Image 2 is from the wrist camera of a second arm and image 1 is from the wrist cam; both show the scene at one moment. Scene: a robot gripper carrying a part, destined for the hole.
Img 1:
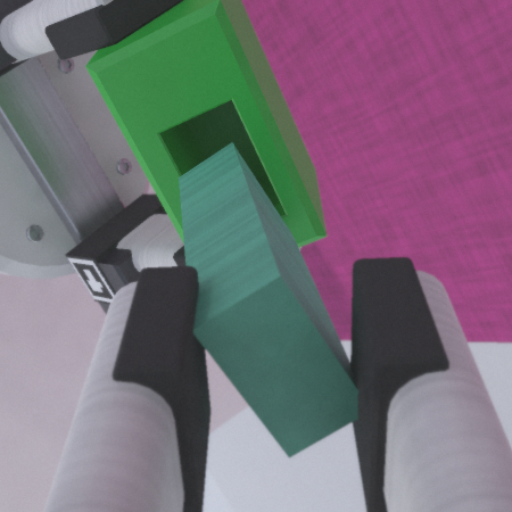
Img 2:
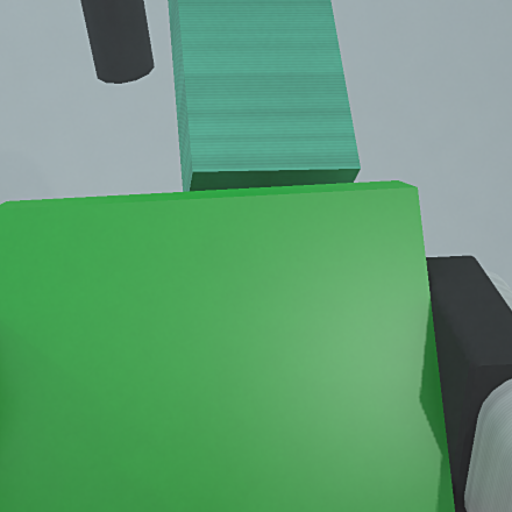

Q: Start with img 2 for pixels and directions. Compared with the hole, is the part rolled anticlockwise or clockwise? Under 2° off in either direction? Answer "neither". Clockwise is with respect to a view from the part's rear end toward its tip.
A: anticlockwise

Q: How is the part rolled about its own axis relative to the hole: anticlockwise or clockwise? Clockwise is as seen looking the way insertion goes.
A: anticlockwise

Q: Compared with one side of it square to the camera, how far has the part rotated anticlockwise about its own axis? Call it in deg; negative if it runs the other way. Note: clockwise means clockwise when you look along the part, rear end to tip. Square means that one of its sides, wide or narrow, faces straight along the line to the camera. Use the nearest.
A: 14

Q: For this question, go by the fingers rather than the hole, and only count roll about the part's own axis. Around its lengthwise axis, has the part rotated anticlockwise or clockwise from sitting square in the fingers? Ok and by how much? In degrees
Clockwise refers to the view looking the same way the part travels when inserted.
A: 29° anticlockwise

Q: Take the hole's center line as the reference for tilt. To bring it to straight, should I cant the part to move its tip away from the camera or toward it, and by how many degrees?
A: Tip away from the camera, 8°

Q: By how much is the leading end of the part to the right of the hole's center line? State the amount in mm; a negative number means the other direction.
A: 5.3

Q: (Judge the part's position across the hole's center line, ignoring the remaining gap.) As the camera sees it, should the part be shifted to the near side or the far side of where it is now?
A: the near side

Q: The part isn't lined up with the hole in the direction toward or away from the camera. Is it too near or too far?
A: Too far

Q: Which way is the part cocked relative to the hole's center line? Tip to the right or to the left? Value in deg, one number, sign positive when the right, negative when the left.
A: 3
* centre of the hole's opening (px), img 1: (224, 175)
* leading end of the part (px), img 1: (237, 207)
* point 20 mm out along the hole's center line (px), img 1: (219, 218)
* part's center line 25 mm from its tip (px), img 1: (251, 255)
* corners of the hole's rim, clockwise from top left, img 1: (159, 133), (231, 100), (285, 215), (217, 243)
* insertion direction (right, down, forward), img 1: [0.03, -0.51, 0.86]
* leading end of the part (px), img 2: (269, 194)
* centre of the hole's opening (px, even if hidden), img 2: (231, 225)
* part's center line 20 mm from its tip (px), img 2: (254, 74)
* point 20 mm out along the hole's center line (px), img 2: (223, 90)
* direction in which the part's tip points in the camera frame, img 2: [0.06, 0.92, -0.38]
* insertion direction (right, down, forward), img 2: [0.03, 0.97, -0.24]
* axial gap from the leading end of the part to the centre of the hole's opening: 4.3 mm
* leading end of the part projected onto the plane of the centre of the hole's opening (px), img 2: (271, 224)
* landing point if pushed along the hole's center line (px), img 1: (237, 198)
